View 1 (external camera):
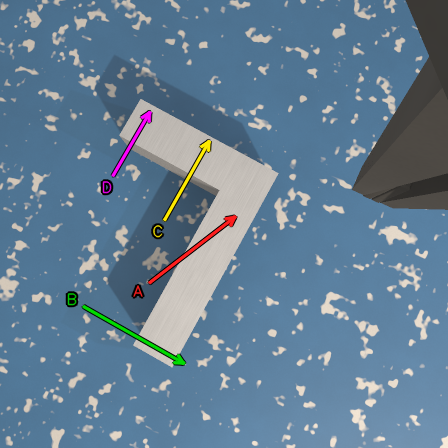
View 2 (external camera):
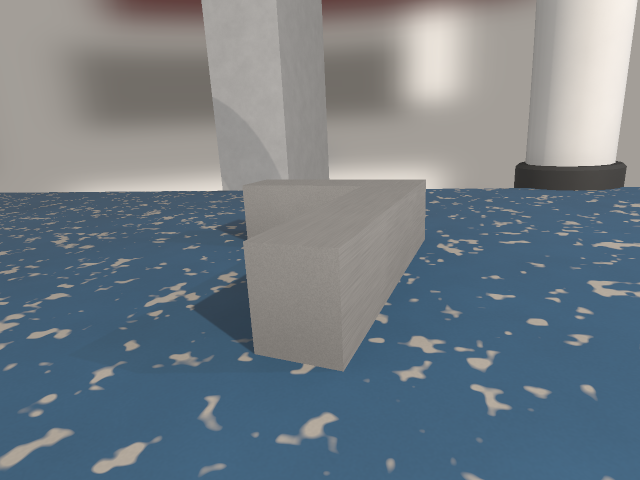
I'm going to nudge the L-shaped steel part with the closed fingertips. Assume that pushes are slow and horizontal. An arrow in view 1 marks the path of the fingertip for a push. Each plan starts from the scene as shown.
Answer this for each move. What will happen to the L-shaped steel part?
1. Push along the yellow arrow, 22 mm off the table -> It slides, and turns clockwise by about 5° (seen from above).
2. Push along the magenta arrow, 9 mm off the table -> It slides, and turns clockwise by about 20° (seen from above).
